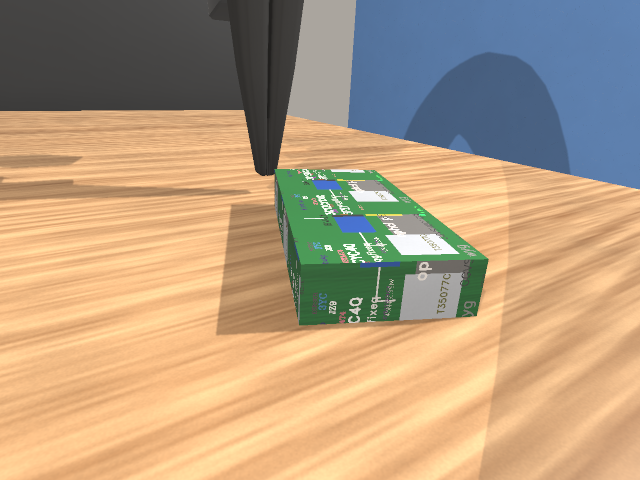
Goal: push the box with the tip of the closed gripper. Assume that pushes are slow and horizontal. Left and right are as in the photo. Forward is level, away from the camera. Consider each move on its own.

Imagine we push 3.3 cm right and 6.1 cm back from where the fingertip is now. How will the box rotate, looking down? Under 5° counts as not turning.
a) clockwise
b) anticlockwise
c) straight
c

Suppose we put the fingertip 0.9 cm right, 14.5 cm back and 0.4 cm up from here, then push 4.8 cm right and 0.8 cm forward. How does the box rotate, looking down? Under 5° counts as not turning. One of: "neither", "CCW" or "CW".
CCW

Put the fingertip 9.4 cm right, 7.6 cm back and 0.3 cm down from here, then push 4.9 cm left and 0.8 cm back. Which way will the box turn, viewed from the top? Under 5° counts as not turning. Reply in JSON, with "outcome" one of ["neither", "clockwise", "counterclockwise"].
{"outcome": "neither"}

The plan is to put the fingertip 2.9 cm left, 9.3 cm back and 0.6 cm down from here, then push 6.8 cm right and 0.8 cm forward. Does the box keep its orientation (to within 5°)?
Yes

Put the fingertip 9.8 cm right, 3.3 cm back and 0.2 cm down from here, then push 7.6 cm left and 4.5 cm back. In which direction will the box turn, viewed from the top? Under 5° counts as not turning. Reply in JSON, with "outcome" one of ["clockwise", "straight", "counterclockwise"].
{"outcome": "counterclockwise"}

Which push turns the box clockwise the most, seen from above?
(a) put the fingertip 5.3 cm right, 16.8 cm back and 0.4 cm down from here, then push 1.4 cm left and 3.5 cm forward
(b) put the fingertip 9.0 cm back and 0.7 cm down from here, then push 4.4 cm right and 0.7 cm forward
(a)

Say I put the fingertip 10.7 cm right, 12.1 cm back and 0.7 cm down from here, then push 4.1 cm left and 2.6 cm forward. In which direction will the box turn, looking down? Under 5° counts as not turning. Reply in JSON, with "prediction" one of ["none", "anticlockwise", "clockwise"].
{"prediction": "clockwise"}

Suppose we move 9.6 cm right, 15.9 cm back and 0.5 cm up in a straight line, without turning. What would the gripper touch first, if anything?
The box

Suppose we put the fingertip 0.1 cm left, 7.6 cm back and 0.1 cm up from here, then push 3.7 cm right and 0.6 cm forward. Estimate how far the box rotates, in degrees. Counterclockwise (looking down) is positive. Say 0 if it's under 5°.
-18

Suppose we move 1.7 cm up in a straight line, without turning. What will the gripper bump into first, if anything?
Nothing

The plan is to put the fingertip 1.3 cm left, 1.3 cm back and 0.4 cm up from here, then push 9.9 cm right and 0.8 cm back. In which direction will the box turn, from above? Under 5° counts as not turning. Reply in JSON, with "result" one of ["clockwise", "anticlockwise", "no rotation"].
{"result": "clockwise"}

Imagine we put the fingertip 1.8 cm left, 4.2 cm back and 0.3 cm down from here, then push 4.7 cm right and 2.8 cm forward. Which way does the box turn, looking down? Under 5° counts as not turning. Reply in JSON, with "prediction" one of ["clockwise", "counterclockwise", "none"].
{"prediction": "clockwise"}

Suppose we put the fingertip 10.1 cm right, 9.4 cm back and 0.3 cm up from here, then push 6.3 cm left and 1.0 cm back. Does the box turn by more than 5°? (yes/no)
yes
